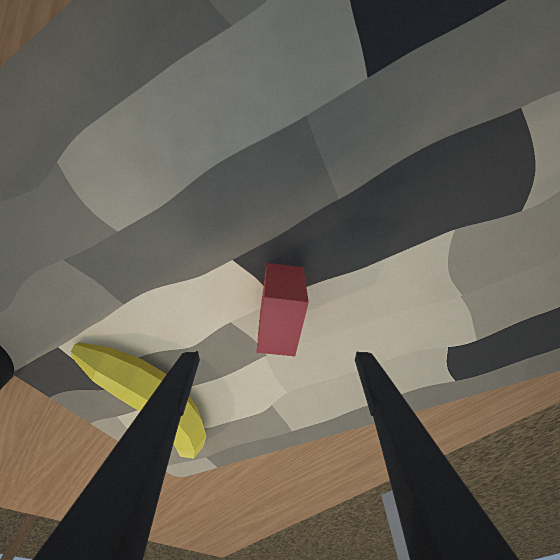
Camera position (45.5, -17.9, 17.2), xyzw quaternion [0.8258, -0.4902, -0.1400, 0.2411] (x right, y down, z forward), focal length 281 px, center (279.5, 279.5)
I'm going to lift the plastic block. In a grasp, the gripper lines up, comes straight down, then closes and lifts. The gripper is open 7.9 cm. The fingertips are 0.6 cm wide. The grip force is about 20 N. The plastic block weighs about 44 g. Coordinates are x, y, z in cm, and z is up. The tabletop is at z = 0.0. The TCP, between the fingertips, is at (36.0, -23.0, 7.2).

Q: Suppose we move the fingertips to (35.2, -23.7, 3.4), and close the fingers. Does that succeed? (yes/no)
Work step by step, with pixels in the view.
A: Open fingertips: (220, 320) and (343, 320)
Their height above the table: 3.4 cm
Way in: clear.
The fingers overlap it by 0.7 cm from their tips.
Width at the pads: 2.6 cm
Once gripped, the pads press on it about 5° from head-on.
Weight: about 44 g
Center of mass: (280, 308), 0.1 cm horizontally from the middle of where it's gripped
The pads can hold that.
Answer: yes

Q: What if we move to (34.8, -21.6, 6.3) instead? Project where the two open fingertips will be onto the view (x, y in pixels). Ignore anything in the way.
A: (169, 347) and (315, 347)

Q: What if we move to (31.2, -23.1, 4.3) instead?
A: (185, 366) and (302, 366)

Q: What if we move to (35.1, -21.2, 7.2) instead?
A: (158, 353) and (315, 354)

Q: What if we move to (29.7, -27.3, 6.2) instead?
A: (230, 421) and (346, 421)

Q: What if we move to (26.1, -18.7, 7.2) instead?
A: (79, 429) and (205, 429)

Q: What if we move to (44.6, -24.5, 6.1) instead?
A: (312, 215) and (504, 216)

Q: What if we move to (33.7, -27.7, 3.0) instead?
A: (264, 351) and (375, 351)

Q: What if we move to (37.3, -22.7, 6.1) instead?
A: (206, 321) and (360, 321)
